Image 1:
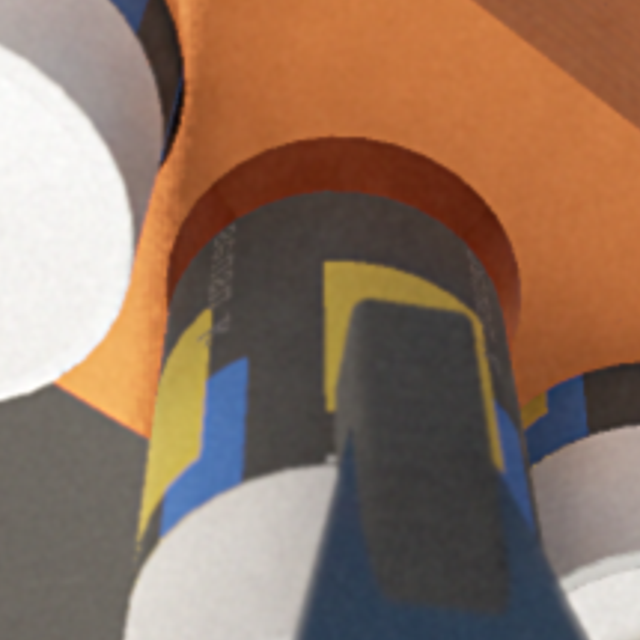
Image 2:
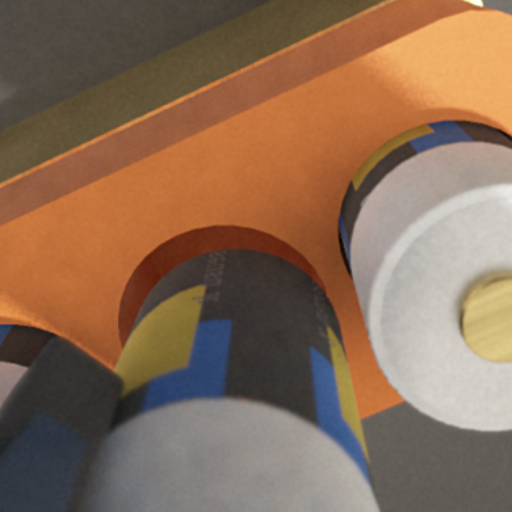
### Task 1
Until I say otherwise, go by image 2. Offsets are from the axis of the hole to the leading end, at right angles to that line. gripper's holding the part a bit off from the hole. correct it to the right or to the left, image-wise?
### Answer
to the left
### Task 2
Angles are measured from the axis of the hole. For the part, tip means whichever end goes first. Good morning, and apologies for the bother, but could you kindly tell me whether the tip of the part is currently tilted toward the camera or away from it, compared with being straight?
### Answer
Away
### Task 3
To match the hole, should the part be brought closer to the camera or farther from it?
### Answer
Closer
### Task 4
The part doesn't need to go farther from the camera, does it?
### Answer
No, it doesn't.
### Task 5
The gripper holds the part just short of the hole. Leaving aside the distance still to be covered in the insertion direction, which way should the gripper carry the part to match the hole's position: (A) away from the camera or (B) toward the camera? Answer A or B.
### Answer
B
